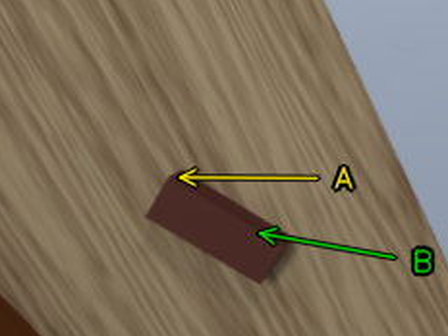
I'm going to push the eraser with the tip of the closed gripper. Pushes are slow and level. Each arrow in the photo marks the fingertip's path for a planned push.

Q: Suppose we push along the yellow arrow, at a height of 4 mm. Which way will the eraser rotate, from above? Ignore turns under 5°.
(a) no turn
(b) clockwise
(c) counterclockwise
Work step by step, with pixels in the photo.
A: The push goes from [317, 178] to [180, 177].
In the photo, it goes mostly left.
The center of mass is at [221, 227].
The push's line passes above the center of mass.
Pushing left, above the center of mass, turns it counterclockwise.
Answer: c
